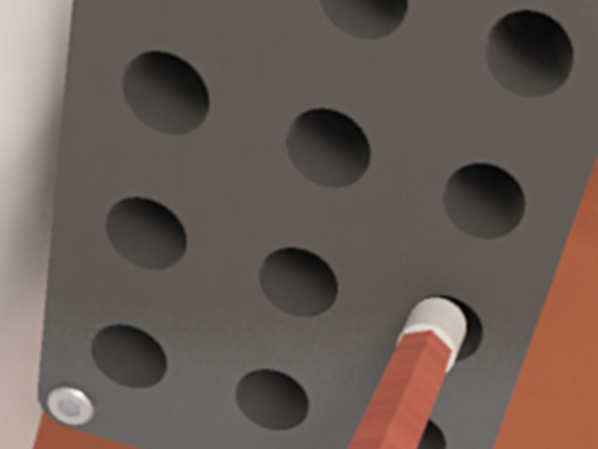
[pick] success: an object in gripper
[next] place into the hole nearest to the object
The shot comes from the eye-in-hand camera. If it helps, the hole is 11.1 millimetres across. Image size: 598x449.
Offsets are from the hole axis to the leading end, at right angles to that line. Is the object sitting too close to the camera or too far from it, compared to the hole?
Too close
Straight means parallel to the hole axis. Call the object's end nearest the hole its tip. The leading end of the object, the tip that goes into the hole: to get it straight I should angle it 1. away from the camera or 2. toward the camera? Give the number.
2
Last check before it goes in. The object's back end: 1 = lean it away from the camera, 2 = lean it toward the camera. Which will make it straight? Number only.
1
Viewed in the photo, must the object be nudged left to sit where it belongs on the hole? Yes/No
No
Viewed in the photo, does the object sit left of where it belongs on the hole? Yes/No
Yes
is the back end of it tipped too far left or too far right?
left
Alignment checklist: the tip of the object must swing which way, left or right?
left
